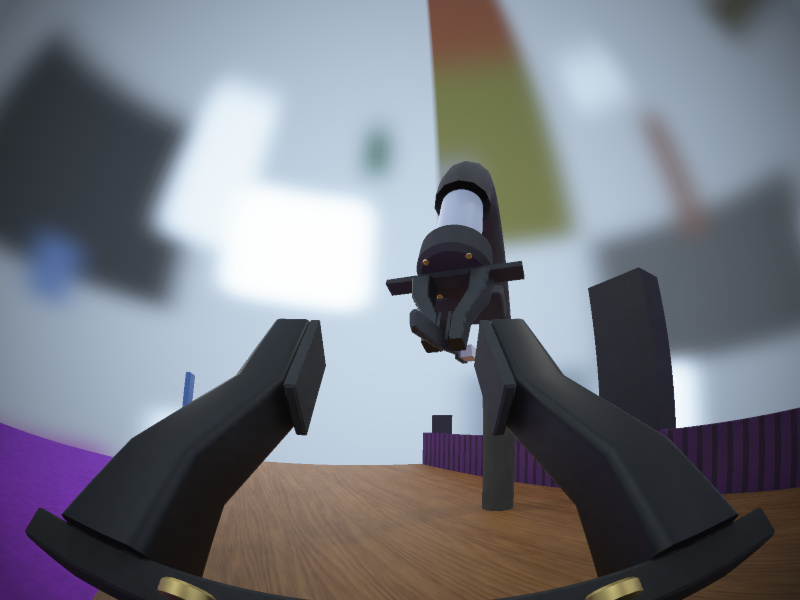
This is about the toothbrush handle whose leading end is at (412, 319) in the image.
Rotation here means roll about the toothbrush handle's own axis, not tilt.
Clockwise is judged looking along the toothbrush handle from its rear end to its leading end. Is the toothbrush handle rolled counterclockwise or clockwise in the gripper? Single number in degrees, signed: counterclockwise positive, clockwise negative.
-4
